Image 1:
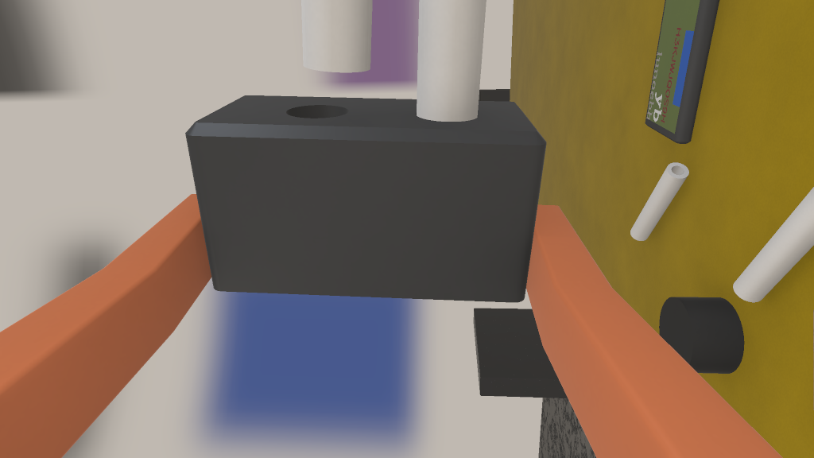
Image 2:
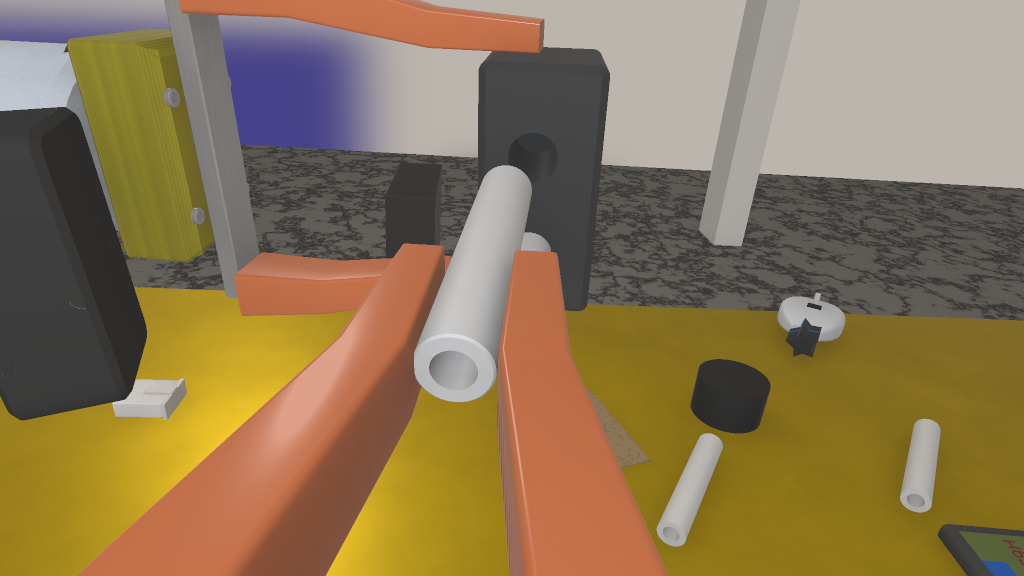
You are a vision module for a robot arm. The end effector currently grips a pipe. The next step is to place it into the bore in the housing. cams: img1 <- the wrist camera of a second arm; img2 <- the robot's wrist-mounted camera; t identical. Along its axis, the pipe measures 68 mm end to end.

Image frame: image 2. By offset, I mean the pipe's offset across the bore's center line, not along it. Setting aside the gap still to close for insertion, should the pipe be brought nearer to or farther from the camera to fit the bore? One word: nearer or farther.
nearer

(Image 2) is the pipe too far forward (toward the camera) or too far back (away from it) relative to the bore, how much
too far back, 6.1 mm

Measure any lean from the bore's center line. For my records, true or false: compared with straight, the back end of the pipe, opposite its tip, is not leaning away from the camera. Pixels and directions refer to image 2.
False

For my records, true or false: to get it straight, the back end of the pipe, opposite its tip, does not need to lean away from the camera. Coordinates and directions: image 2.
True

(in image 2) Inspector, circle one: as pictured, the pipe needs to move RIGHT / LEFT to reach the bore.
Right

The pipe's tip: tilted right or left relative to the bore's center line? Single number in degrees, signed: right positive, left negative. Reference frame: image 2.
1

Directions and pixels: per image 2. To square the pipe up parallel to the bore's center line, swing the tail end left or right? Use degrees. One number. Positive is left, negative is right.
-1

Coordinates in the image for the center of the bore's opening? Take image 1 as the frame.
(317, 111)

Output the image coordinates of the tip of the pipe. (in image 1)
(337, 66)

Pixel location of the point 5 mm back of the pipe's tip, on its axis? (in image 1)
(337, 36)

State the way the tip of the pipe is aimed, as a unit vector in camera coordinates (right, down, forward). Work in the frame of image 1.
[-0.07, 0.89, 0.45]

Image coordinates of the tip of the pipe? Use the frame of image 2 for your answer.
(506, 189)

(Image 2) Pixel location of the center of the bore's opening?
(532, 158)

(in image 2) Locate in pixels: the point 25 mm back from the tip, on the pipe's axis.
(492, 236)

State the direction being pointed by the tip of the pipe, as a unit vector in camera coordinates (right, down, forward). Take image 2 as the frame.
[0.10, -0.50, 0.86]

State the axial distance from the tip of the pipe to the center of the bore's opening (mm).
9.2

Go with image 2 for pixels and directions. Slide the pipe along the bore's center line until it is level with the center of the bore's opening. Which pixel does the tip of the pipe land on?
(509, 177)

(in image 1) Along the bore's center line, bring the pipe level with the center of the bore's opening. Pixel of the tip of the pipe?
(339, 118)

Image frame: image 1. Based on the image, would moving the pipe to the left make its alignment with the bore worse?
No

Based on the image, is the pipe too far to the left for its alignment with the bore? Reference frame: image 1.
No
